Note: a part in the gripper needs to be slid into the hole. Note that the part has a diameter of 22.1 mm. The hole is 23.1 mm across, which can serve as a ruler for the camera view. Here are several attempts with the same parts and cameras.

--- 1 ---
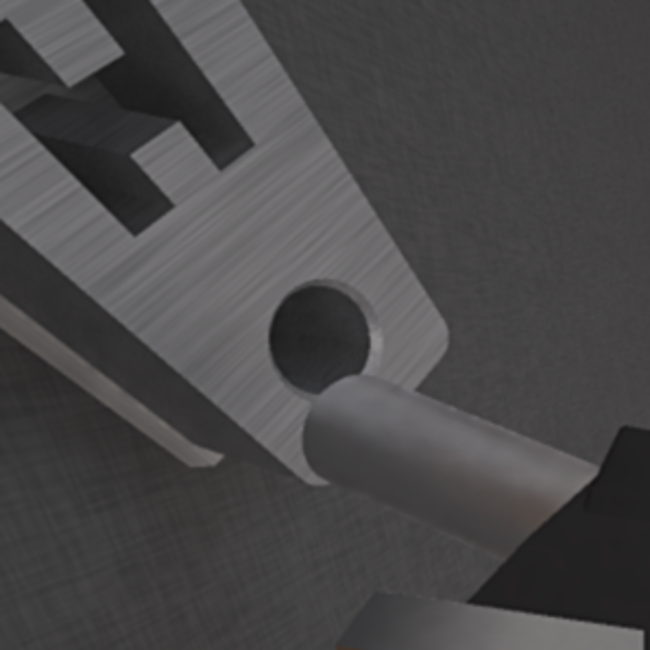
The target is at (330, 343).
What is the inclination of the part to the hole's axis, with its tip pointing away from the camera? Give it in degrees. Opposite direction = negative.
-1

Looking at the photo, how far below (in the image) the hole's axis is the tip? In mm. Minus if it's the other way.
15.3
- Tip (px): (357, 430)
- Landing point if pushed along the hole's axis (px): (258, 399)

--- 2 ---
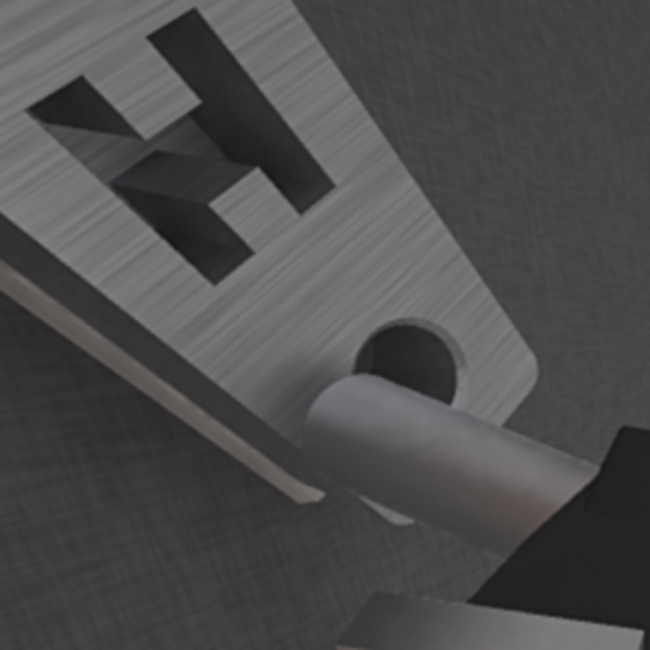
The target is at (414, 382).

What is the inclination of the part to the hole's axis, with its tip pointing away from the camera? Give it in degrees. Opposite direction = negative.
-11

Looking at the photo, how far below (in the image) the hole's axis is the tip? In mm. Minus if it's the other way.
12.8
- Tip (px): (357, 430)
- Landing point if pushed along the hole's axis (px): (338, 423)
